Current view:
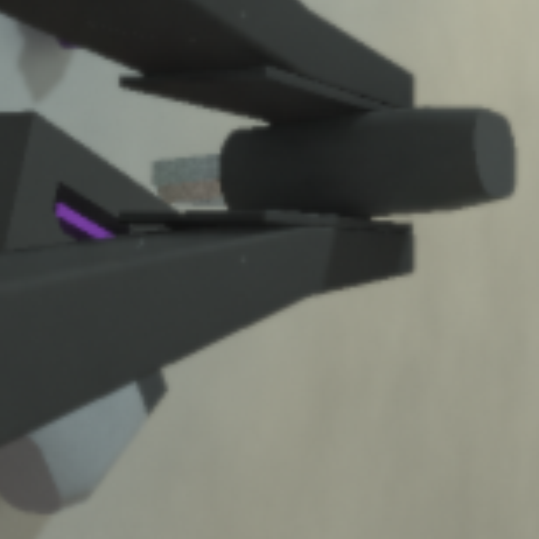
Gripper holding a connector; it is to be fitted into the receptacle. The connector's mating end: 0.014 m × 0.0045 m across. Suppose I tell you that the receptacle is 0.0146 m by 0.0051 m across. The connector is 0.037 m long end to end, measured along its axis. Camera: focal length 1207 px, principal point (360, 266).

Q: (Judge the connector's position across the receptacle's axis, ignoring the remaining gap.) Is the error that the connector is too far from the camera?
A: Yes
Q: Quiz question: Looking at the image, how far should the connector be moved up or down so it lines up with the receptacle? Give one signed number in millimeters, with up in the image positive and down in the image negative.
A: -4.3 mm
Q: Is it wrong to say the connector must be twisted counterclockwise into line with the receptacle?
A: Yes
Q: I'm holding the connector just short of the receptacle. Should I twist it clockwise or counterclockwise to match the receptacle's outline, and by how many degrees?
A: Clockwise, 18 degrees.
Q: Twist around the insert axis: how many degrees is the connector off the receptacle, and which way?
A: 18°, counterclockwise
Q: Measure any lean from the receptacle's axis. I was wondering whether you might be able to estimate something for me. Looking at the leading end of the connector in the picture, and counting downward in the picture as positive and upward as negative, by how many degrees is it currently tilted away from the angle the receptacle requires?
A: +4°
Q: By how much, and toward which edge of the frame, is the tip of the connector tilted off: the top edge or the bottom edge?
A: 4° toward the bottom edge
